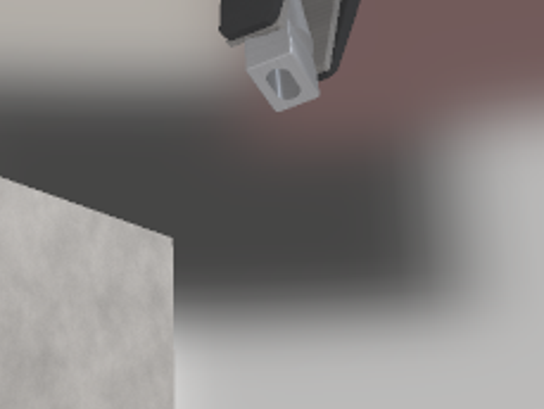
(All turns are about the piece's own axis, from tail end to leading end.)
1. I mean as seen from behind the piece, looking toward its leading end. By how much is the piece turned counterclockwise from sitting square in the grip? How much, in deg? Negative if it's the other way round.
+12.4
